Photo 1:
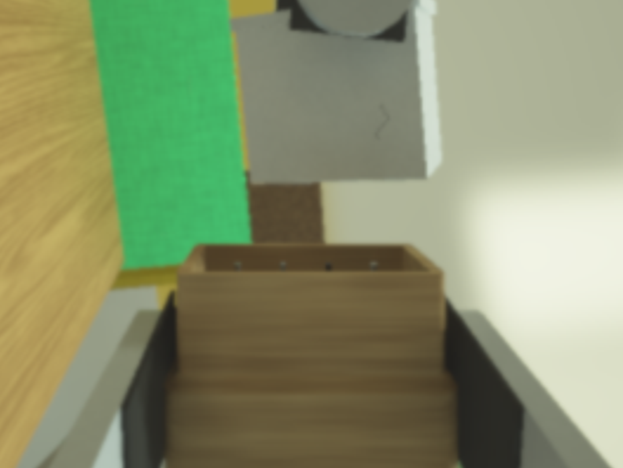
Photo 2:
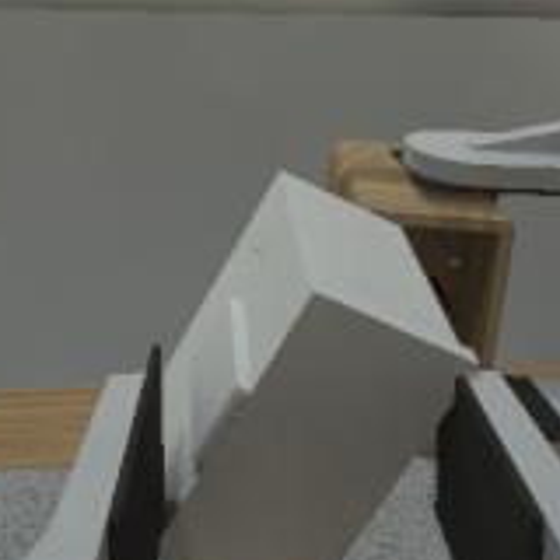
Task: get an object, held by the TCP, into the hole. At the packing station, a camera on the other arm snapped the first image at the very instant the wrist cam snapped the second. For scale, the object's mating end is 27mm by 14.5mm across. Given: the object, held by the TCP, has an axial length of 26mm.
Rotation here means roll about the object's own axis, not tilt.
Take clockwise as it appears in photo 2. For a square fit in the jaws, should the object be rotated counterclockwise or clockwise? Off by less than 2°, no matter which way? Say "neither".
counterclockwise

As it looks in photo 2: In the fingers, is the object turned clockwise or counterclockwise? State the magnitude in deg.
clockwise, 28.6°

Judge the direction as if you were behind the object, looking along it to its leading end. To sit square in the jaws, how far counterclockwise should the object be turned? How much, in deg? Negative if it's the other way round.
28.6
